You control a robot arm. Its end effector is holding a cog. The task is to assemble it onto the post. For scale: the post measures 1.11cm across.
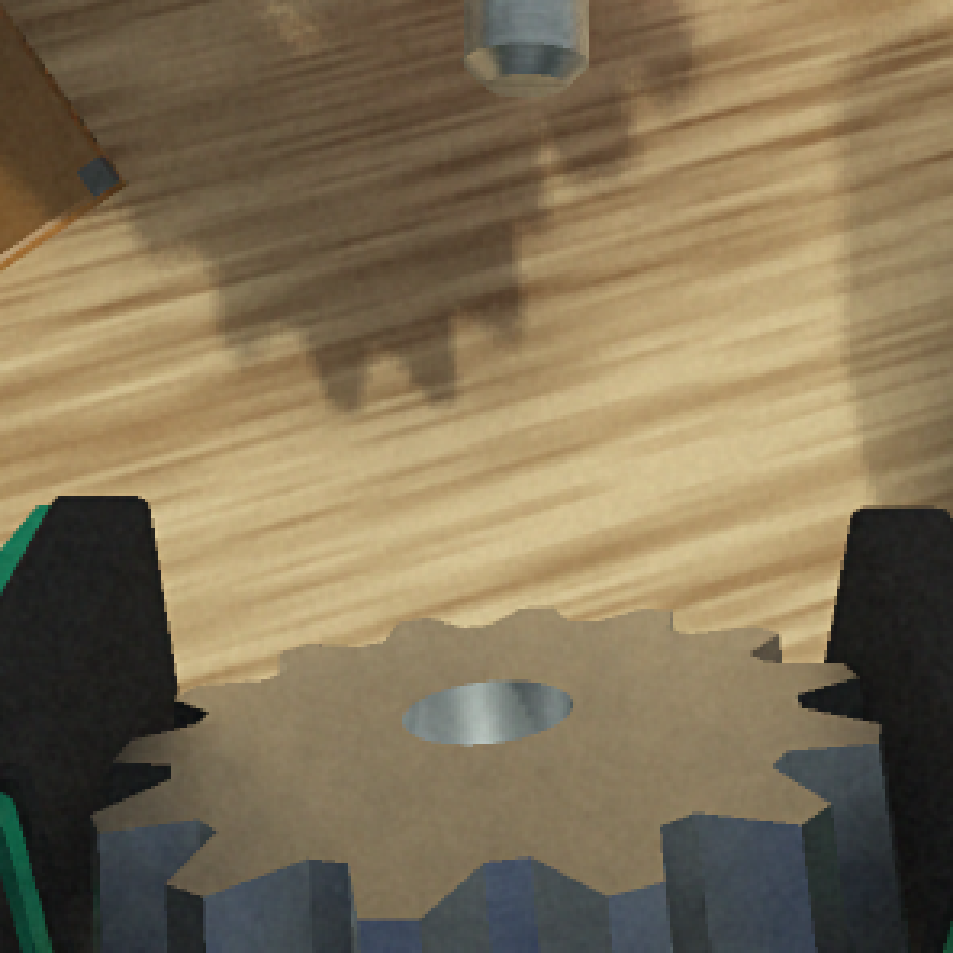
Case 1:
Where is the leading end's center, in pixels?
(487, 710)
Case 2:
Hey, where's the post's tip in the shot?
(525, 86)
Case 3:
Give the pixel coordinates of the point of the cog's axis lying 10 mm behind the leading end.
(499, 857)
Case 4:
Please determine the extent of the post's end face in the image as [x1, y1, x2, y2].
[485, 73, 566, 97]
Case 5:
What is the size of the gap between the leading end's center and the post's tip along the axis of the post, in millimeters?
49.0
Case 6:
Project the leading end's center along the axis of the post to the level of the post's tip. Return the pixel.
(496, 73)
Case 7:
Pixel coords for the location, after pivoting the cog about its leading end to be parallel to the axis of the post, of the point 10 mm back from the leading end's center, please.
(485, 863)
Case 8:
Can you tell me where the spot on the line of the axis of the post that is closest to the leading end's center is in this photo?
(521, 698)
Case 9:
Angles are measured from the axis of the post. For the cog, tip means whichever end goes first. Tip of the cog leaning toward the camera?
Yes
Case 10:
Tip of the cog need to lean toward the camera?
No
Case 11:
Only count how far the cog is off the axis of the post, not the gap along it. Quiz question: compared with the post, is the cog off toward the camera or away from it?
Toward it
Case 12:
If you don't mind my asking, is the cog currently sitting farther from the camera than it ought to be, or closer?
closer
